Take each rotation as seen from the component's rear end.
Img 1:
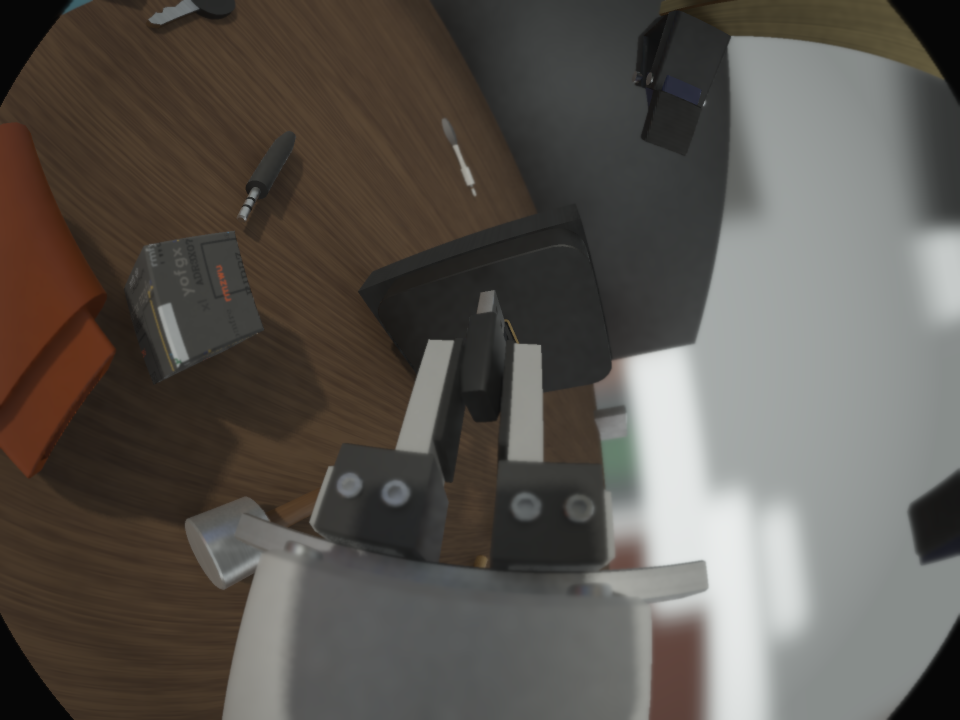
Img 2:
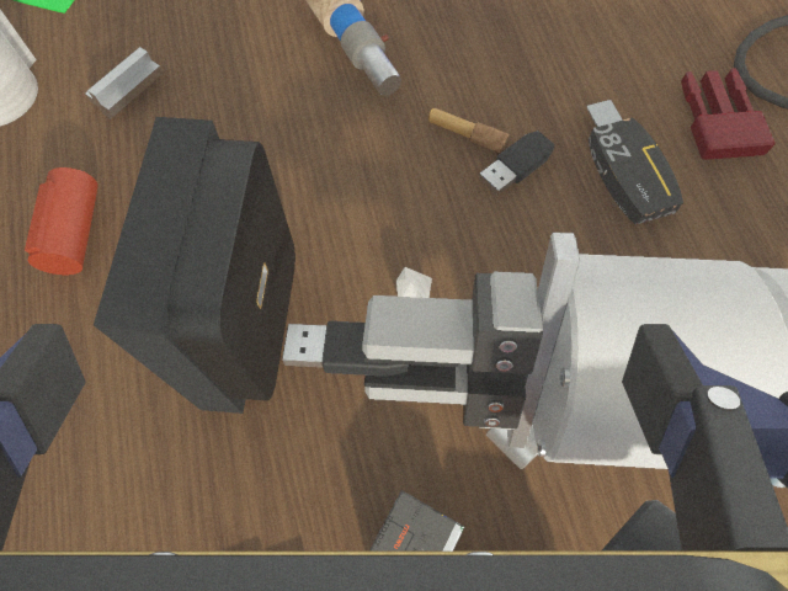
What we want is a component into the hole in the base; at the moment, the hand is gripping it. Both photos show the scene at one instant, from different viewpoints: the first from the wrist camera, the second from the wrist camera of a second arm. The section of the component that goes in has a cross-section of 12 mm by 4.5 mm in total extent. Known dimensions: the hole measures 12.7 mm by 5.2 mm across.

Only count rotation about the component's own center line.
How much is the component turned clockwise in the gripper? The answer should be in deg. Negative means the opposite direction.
-14
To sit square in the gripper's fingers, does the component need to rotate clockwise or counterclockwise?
clockwise
